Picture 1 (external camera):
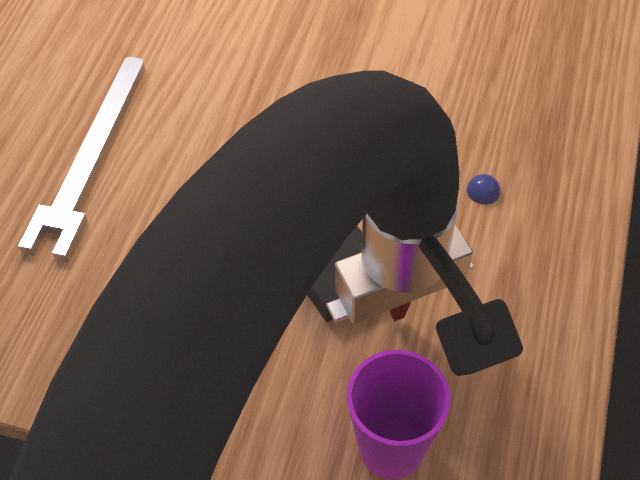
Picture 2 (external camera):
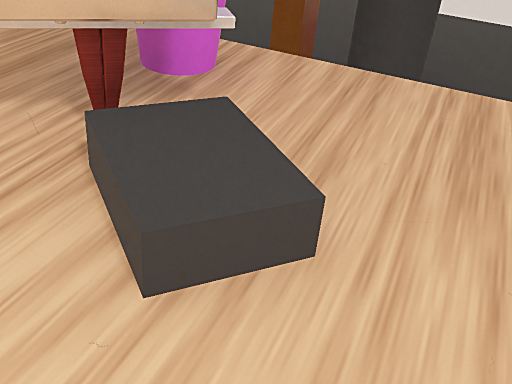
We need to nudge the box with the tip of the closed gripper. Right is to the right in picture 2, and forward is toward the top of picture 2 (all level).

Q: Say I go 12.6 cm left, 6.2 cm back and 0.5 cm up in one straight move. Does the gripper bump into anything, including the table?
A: No
